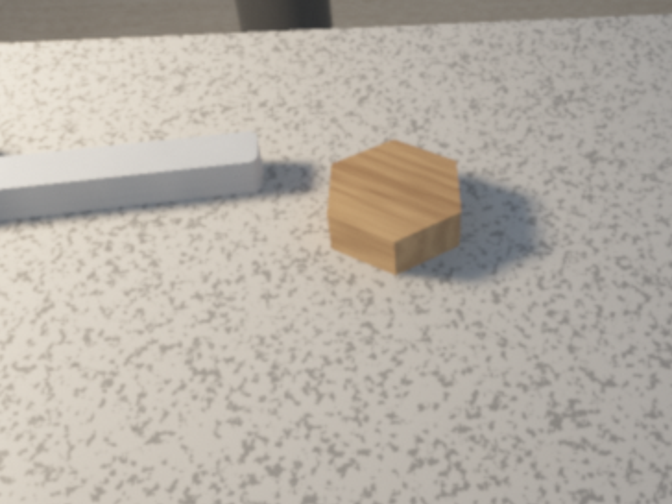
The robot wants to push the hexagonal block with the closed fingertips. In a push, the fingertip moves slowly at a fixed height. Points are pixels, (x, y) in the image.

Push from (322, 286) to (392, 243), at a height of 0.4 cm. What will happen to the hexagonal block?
It slides, and turns counterclockwise by about 10° (seen from above).
